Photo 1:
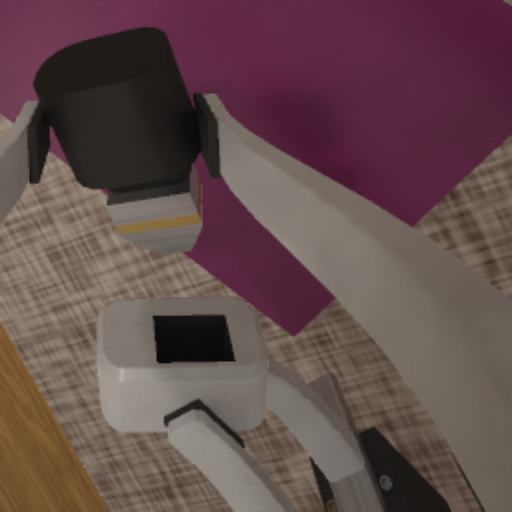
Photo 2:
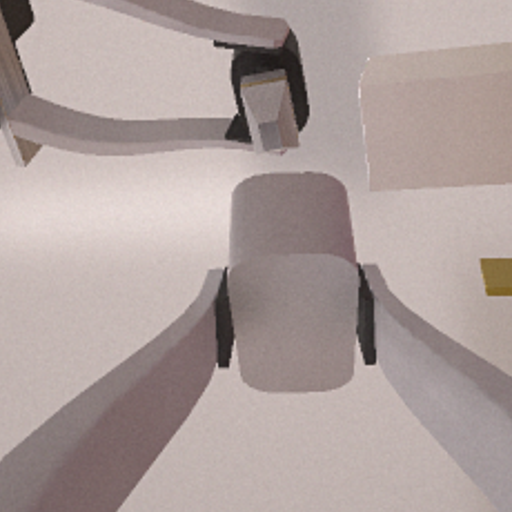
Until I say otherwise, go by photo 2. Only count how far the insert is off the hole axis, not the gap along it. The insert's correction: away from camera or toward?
Toward the camera.
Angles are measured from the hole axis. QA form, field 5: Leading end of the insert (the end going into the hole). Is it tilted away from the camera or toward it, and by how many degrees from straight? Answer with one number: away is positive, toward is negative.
-17.1°
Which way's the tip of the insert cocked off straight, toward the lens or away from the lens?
Toward
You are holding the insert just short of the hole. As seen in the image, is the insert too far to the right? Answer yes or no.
No
